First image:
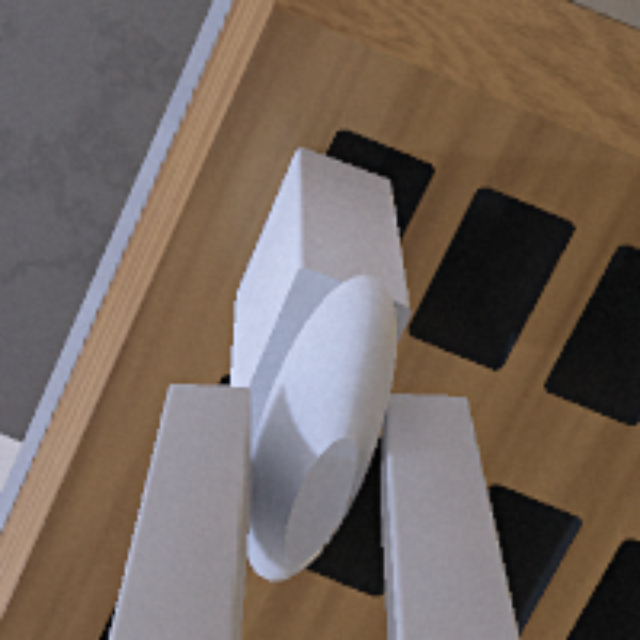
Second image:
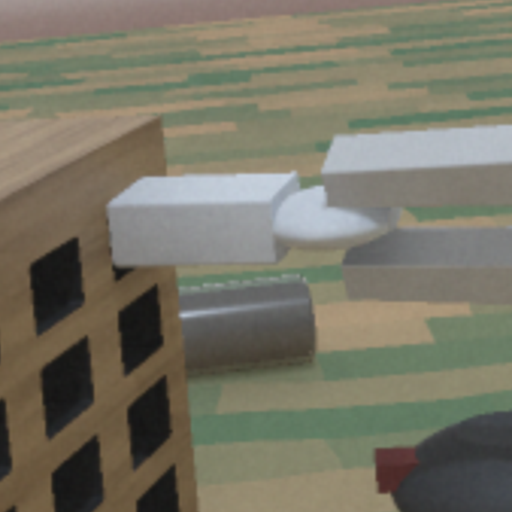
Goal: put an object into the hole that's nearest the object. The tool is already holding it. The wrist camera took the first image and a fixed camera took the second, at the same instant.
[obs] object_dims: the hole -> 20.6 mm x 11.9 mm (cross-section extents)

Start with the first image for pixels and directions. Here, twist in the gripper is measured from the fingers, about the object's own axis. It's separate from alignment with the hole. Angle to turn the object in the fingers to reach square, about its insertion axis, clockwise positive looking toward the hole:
-21°

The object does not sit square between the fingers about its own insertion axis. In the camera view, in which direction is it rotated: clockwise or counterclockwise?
Clockwise

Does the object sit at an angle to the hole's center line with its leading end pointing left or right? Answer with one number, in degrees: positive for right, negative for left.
-1

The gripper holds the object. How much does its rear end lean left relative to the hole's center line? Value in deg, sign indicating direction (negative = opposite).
-1

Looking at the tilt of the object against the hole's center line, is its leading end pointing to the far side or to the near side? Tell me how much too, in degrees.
Far side, 2°

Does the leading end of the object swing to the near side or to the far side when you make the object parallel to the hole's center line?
Near side

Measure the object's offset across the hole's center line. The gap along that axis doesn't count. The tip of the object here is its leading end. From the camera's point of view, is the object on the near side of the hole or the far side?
The far side.

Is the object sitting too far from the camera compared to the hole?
Yes

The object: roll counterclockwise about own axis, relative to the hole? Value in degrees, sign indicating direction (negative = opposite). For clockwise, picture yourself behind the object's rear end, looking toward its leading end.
2

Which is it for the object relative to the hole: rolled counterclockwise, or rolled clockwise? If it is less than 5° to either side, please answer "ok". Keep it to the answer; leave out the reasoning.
ok
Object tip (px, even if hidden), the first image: (312, 237)
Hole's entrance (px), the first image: (351, 223)
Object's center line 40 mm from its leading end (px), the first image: (319, 450)
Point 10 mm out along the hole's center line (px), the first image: (353, 269)
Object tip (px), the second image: (127, 221)
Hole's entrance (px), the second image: (131, 236)
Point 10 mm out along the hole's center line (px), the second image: (185, 235)
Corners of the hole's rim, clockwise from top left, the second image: (107, 216), (149, 190), (155, 255), (114, 284)
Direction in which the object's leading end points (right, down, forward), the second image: [-0.94, 0.04, 0.34]
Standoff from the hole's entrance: 0.6 mm
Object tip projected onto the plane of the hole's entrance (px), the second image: (123, 221)
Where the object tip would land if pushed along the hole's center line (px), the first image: (312, 234)

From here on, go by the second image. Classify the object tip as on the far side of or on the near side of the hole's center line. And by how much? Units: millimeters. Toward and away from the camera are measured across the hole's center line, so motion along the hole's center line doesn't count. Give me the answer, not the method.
Near side, 3.7 mm

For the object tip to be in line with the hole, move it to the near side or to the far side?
Far side
